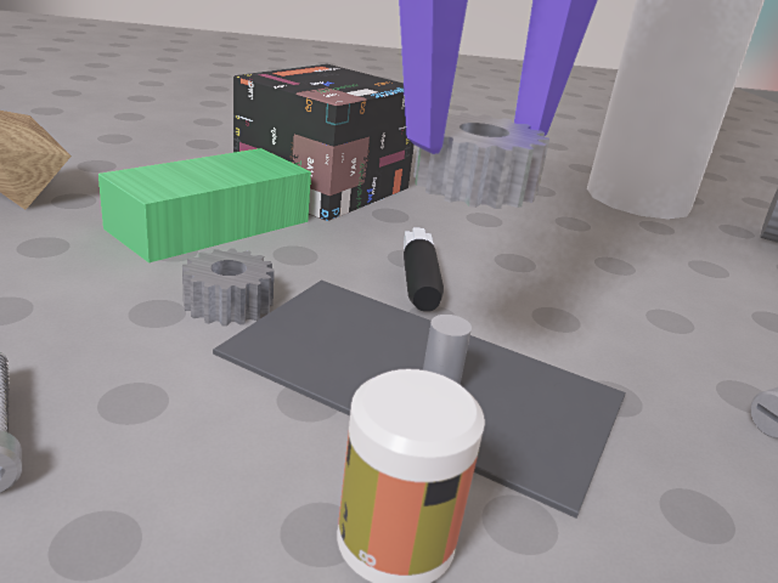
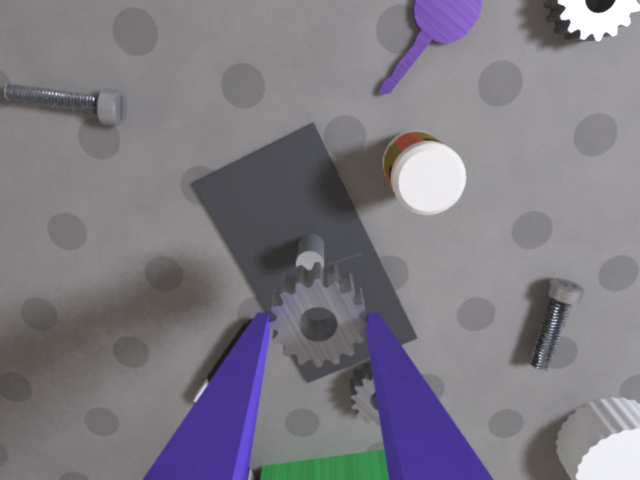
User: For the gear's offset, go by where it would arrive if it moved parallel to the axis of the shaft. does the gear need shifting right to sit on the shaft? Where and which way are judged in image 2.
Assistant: no

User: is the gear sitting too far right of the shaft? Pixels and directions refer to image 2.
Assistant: yes

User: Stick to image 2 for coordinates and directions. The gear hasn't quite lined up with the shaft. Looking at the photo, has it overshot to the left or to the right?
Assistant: It has overshot to the right.

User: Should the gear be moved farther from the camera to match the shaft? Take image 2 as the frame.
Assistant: Yes

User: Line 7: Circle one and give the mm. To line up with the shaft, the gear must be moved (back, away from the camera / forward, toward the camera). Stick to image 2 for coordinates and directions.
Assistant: Back, away from the camera, 3.8 mm
